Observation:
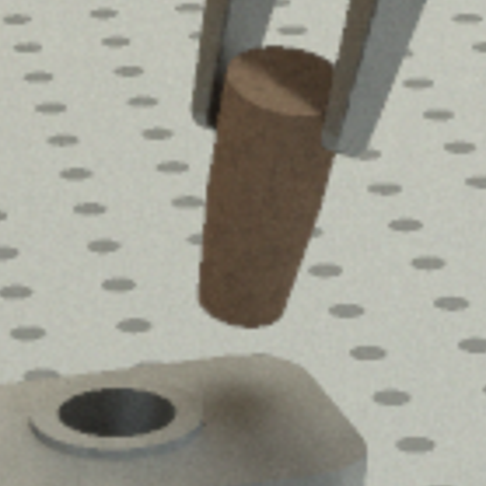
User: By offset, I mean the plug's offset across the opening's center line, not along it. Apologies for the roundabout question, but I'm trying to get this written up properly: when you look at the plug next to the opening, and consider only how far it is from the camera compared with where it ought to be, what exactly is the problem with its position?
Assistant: It's too far from the camera
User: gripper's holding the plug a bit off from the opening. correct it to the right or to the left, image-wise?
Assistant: to the left
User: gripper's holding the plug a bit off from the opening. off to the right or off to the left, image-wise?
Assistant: to the right
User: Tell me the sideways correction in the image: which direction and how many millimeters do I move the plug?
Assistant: Left, 15.6 mm
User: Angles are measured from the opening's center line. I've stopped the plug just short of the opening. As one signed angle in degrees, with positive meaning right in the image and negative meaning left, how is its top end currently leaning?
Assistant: 9.3°
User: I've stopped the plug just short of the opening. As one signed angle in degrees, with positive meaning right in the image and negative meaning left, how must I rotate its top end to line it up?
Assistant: -9.3°
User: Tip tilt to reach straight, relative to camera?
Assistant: 12.3° toward the camera.
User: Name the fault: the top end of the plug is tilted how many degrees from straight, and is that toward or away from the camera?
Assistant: 12.3 degrees toward the camera
